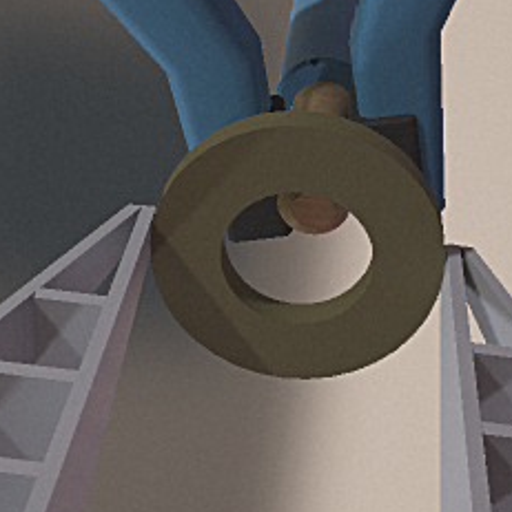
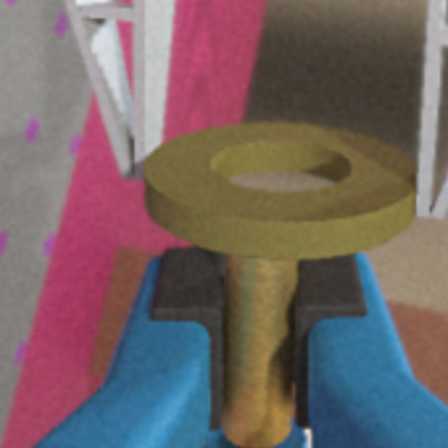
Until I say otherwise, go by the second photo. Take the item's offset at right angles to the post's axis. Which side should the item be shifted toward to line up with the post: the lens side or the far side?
the lens side

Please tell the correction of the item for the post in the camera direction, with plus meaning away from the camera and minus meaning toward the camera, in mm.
-4.1 mm

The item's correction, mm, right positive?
-2.3 mm

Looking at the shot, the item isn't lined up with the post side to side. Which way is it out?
Right

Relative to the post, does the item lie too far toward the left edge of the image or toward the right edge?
It lies too far toward the right edge.
